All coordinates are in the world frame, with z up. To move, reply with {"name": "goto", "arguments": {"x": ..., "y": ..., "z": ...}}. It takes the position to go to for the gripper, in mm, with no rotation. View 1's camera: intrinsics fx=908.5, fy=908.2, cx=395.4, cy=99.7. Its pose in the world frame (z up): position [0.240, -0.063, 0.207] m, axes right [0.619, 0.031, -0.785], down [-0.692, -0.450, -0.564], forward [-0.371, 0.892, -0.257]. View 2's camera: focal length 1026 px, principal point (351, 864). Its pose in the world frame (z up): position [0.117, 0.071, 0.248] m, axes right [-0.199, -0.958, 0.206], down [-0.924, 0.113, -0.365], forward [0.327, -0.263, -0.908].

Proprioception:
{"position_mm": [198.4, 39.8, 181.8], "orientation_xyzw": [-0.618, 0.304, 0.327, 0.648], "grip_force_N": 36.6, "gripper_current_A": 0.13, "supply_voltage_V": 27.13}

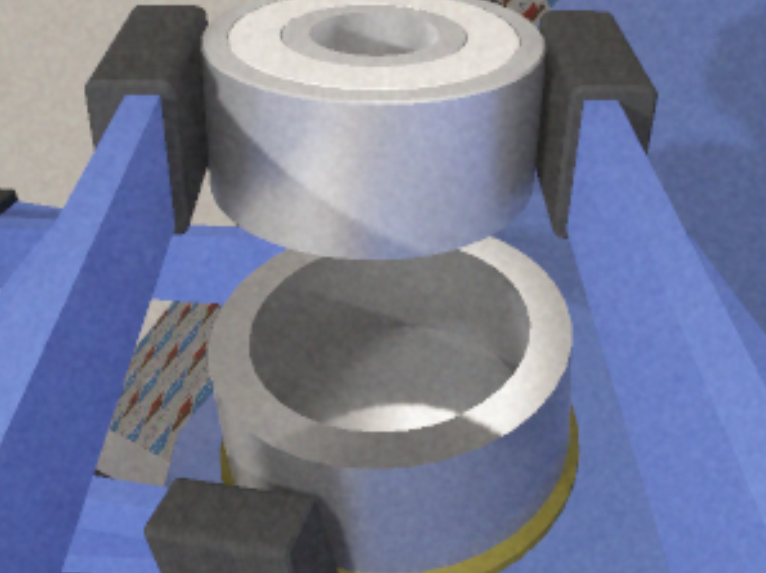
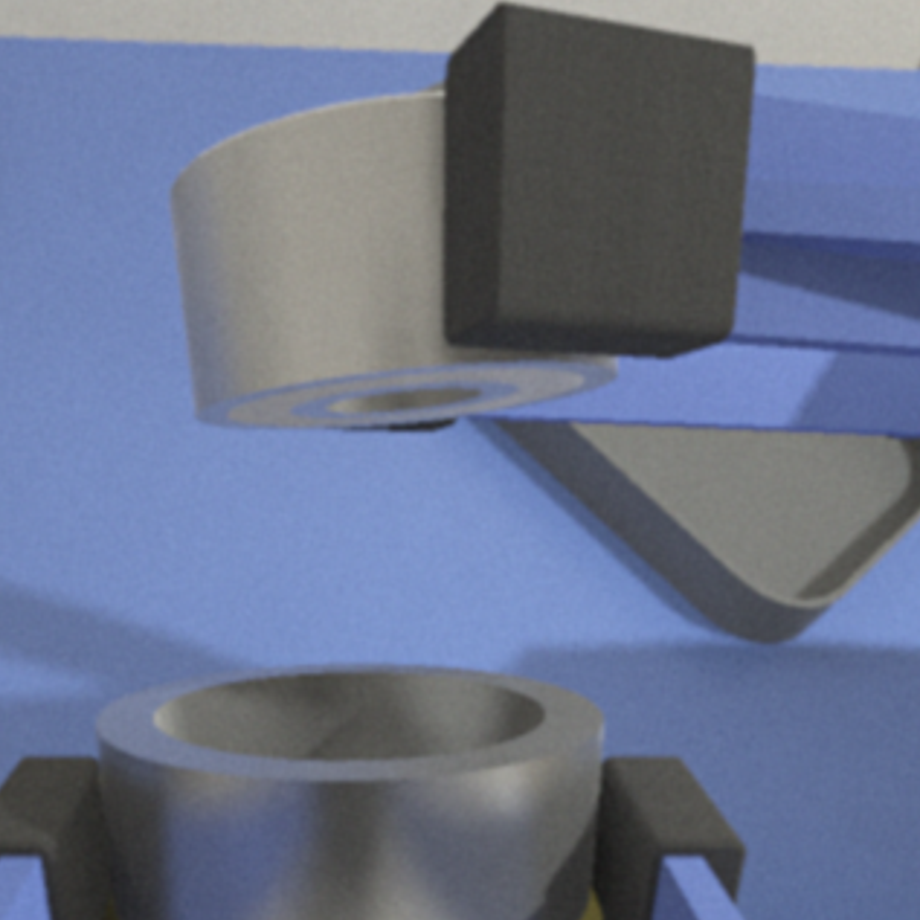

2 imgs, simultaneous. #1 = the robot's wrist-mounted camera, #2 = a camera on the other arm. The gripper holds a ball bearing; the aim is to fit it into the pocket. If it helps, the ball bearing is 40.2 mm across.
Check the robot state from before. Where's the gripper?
[198.4, 39.8, 181.8]
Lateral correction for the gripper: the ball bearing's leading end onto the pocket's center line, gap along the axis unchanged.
{"name": "goto", "arguments": {"x": 198.3, "y": 45.6, "z": 181.9}}
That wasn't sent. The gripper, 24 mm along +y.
{"name": "goto", "arguments": {"x": 198.4, "y": 63.8, "z": 181.8}}
